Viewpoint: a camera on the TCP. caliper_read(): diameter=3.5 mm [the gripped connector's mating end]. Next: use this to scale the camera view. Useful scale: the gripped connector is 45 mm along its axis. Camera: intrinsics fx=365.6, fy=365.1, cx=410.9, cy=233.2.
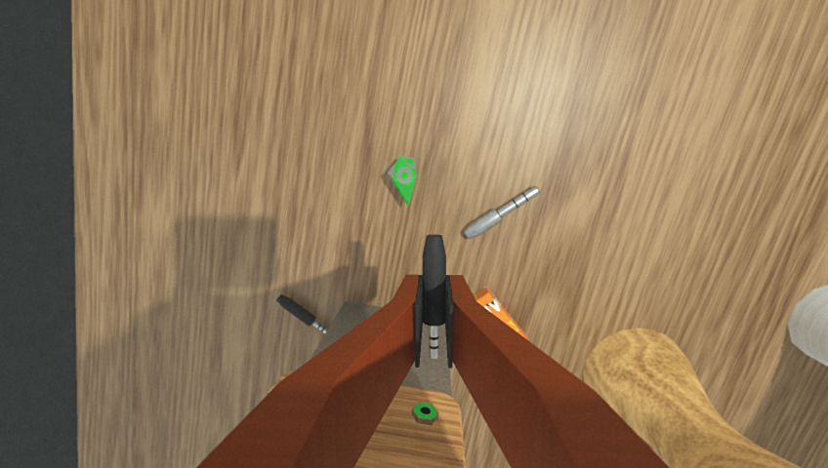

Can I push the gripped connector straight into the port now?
Not yet. Tilt the gripped connector's tail end 9° to the right, pivoting on its tip. Move the gripped connector 3 mm toward the viewer. Then guide it straight in.

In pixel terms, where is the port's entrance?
(425, 410)

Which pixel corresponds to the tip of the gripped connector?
(433, 357)

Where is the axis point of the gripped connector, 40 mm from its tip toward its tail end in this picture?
(434, 249)

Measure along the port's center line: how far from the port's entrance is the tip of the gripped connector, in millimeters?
20 mm

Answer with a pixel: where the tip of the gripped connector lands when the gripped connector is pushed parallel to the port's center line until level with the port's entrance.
(425, 405)
